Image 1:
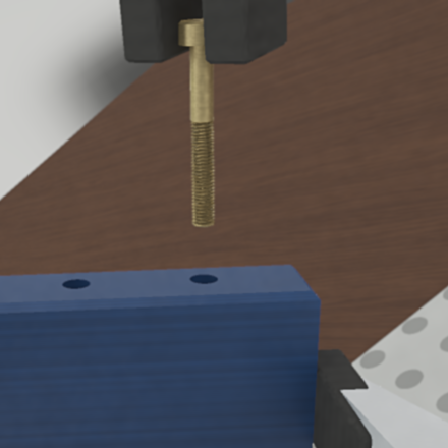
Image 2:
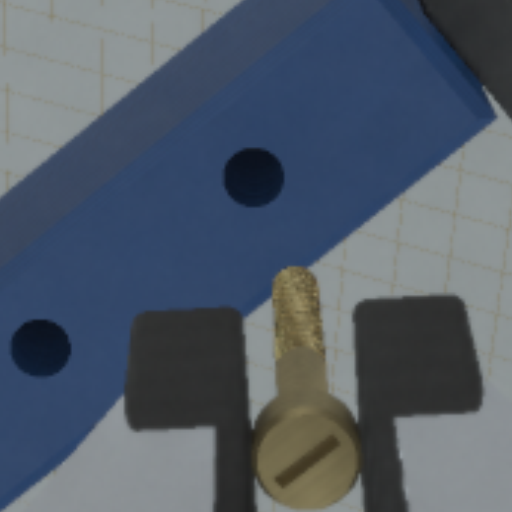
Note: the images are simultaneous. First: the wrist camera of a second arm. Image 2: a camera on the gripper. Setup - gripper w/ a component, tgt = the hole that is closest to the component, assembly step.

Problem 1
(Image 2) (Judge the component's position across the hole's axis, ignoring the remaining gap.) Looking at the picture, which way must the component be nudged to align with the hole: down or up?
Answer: Up

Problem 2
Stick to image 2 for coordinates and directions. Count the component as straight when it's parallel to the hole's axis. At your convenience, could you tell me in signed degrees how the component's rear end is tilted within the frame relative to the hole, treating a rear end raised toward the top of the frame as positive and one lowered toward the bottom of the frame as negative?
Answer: -2°

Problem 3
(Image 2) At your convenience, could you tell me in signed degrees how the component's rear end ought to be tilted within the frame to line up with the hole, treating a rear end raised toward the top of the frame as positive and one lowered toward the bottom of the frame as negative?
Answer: +2°

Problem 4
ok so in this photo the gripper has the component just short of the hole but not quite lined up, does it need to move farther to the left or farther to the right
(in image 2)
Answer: farther to the left
